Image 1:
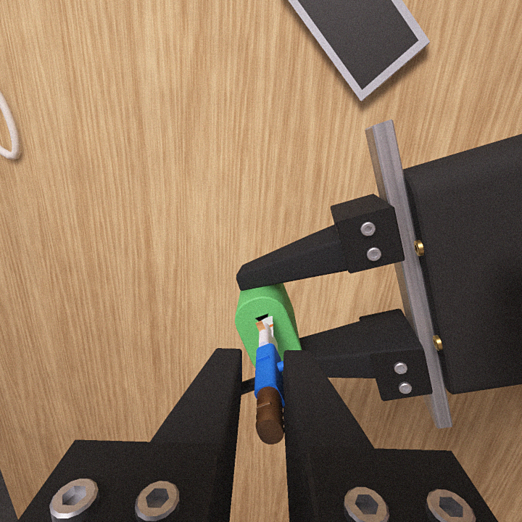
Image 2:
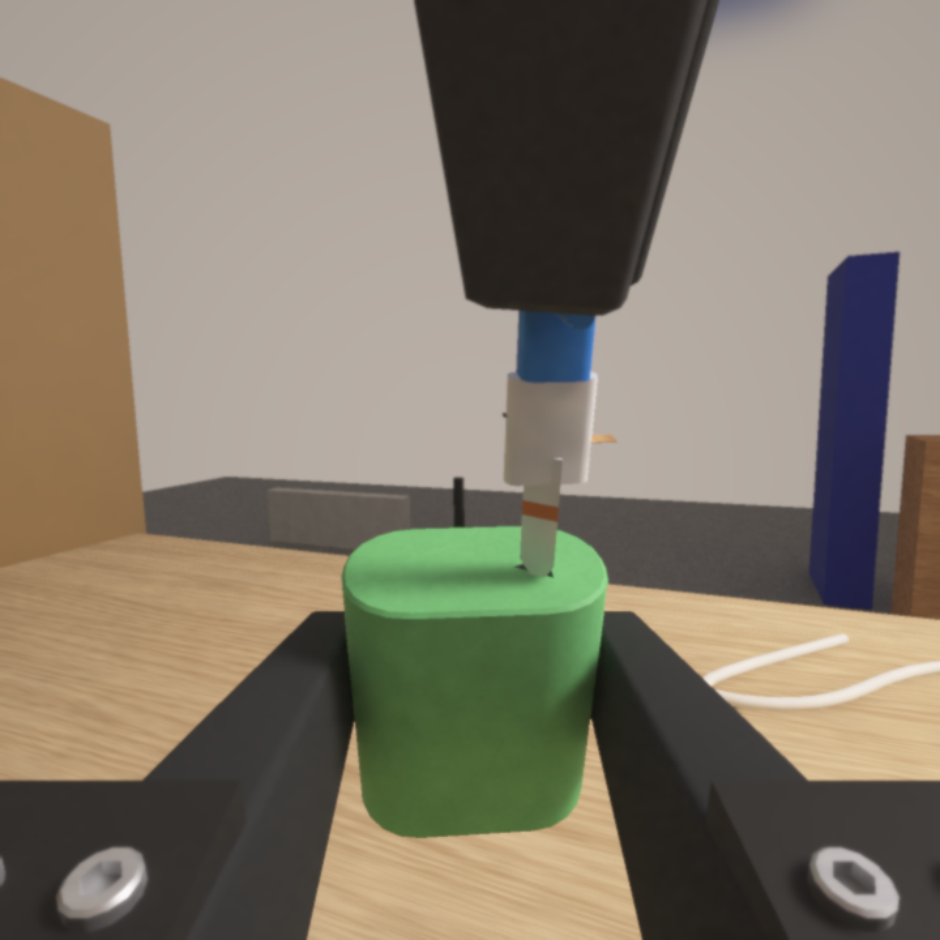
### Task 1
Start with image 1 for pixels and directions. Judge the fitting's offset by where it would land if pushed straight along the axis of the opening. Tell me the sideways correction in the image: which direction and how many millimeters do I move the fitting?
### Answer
Left, 1.7 mm
